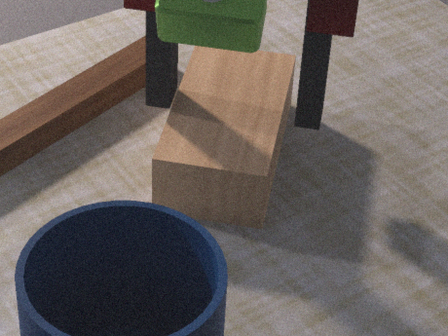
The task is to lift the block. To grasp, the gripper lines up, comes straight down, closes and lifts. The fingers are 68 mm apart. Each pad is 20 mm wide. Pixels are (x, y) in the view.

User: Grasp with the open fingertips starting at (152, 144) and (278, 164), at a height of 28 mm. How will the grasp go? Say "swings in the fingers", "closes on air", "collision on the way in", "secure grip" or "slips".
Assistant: secure grip
